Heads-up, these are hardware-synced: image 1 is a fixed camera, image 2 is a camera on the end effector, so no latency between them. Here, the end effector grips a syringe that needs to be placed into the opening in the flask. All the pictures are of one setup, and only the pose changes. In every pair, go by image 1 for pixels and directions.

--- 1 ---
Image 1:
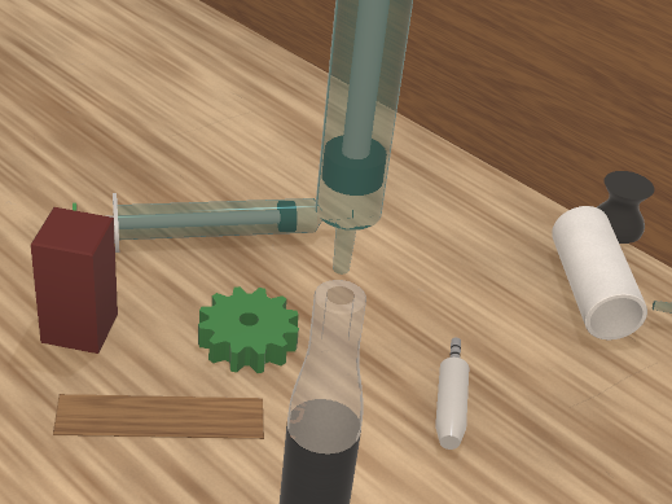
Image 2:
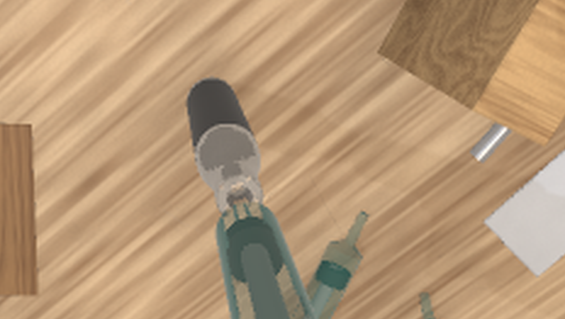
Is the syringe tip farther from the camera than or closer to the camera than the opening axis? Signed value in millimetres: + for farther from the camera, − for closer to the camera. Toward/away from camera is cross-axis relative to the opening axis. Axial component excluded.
0.3
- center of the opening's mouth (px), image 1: [340, 295]
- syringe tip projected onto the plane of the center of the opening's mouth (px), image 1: [338, 294]

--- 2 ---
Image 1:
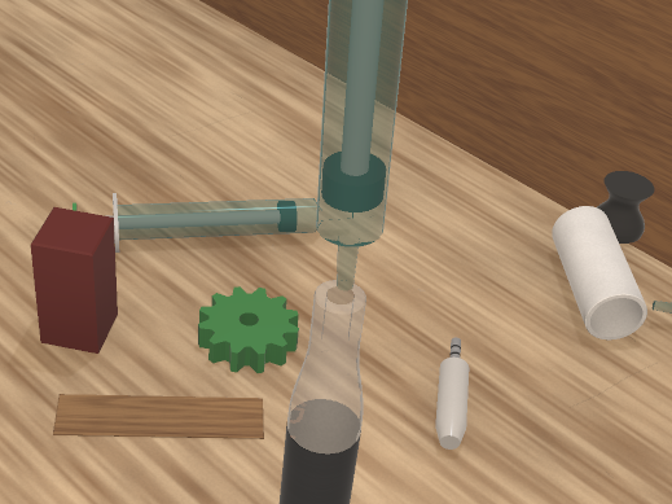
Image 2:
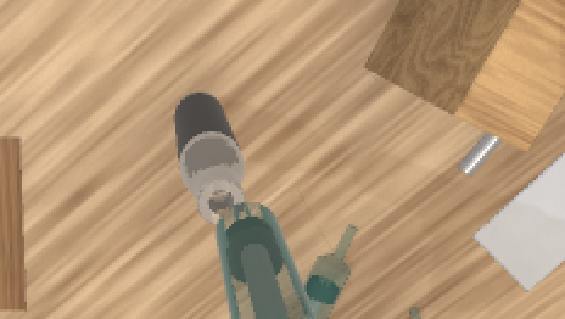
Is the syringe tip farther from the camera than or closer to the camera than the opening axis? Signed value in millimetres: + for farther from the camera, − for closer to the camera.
-3.9
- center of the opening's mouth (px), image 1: [340, 295]
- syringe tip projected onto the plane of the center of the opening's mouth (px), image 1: [342, 307]

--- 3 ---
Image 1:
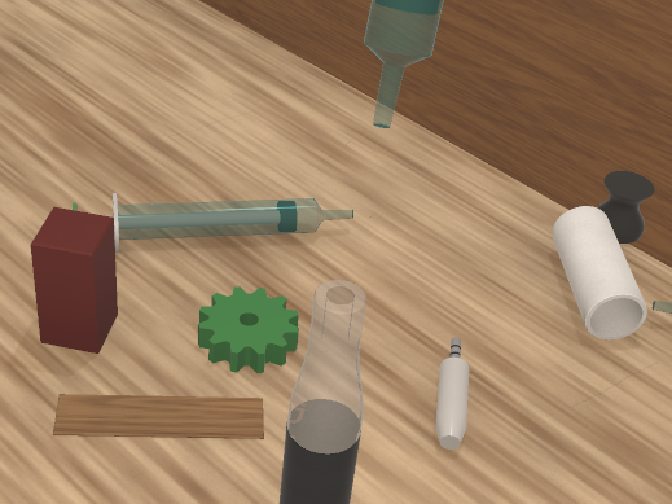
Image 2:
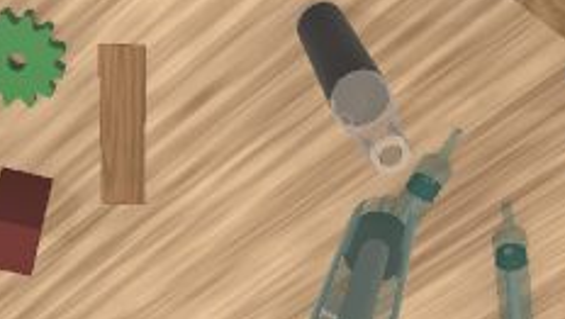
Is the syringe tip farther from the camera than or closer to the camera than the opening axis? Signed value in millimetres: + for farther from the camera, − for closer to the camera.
10.1
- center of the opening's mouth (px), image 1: [340, 295]
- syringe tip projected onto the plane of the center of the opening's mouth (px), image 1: [361, 267]

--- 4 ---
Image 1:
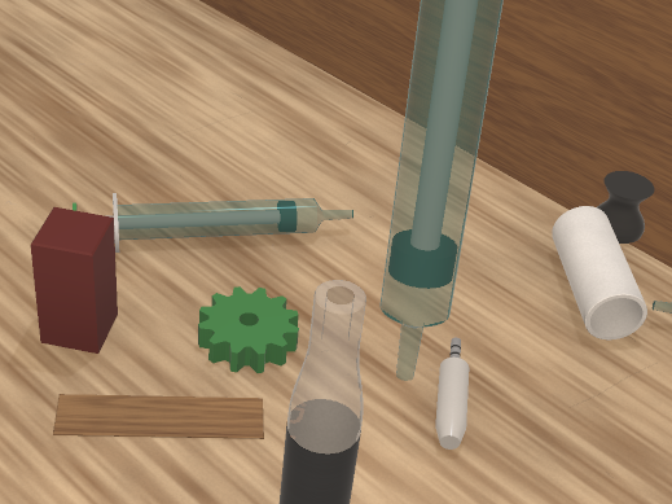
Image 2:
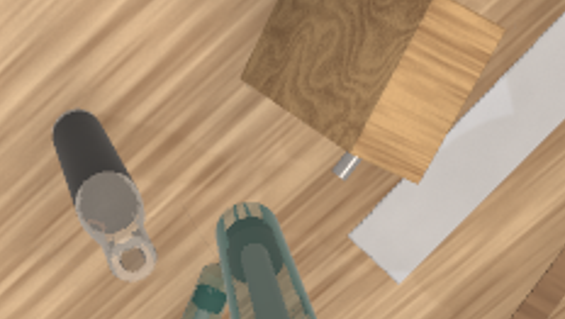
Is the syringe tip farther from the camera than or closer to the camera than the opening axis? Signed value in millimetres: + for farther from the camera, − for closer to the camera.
-21.6
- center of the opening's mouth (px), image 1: [340, 295]
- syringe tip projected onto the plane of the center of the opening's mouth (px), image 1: [404, 377]

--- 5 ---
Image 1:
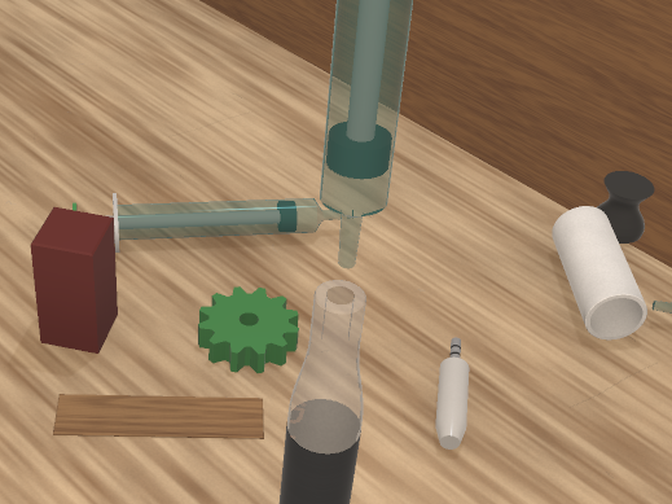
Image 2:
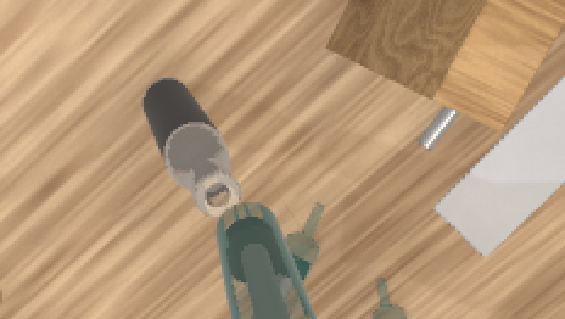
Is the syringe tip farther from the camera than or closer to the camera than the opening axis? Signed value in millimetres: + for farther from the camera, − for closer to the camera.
-3.3
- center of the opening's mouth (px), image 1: [340, 295]
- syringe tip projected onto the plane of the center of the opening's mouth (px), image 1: [341, 305]

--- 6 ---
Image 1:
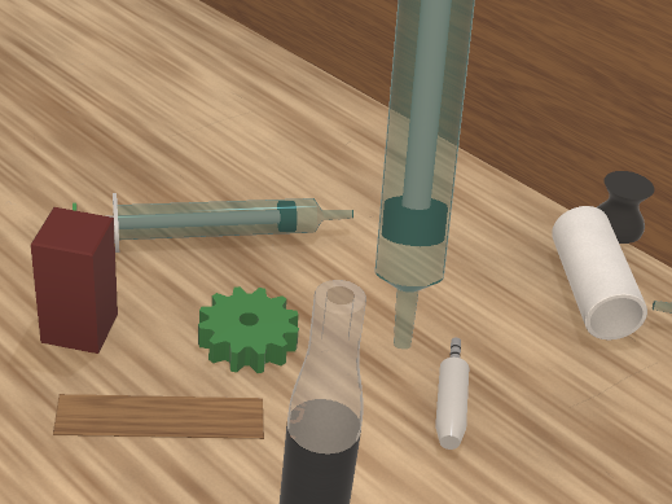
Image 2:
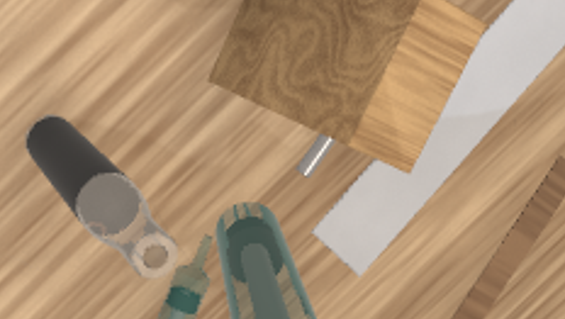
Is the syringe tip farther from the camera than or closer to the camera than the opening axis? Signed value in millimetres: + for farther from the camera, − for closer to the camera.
-16.4
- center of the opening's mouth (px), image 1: [340, 295]
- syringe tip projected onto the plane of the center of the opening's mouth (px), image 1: [399, 358]
